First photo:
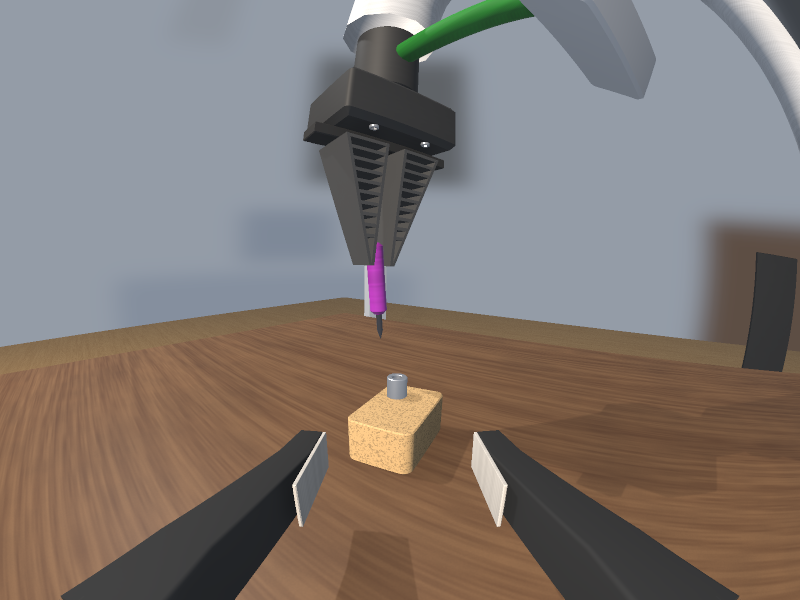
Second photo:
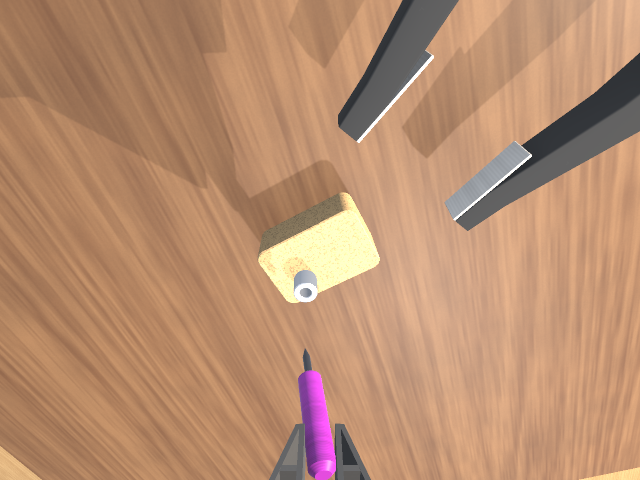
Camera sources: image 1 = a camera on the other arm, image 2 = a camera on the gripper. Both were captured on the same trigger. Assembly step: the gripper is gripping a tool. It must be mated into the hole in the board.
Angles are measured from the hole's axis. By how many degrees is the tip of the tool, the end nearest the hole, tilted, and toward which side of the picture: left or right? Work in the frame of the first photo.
4° to the right

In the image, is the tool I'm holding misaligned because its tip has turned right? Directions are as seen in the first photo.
Yes

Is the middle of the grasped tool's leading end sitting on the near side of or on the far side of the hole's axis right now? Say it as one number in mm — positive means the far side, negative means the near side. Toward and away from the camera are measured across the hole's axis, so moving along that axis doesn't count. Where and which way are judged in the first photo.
14.1

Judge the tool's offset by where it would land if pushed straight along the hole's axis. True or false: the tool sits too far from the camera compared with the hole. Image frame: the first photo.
True

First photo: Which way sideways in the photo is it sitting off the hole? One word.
left

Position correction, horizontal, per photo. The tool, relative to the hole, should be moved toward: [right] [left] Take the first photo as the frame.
Right

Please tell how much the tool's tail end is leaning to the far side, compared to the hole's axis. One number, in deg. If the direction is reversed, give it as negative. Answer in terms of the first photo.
-3

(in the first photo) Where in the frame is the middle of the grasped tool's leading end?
(380, 338)

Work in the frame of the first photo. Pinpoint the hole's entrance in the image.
(397, 376)

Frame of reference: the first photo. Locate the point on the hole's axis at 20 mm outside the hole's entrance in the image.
(397, 341)

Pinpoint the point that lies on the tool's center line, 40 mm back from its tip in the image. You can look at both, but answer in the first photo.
(375, 268)

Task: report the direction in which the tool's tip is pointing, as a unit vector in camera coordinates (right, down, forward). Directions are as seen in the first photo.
[0.05, 0.98, 0.20]

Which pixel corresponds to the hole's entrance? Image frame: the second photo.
(305, 293)

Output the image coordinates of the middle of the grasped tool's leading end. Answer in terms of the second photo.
(305, 348)

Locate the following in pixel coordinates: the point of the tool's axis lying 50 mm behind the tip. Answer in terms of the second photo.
(321, 462)

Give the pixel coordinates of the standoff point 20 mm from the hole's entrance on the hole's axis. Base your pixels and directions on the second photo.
(306, 322)

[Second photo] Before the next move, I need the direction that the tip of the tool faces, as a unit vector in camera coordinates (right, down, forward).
[-0.14, -0.47, 0.87]

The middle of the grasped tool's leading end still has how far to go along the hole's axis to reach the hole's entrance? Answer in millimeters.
17.9 mm

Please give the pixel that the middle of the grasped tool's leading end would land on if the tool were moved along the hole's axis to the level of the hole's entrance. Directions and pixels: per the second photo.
(304, 321)

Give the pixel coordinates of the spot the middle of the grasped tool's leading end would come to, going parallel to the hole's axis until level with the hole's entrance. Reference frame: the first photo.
(380, 367)

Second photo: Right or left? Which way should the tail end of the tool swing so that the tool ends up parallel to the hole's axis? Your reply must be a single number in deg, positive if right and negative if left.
-6

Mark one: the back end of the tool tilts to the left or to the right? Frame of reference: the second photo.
right
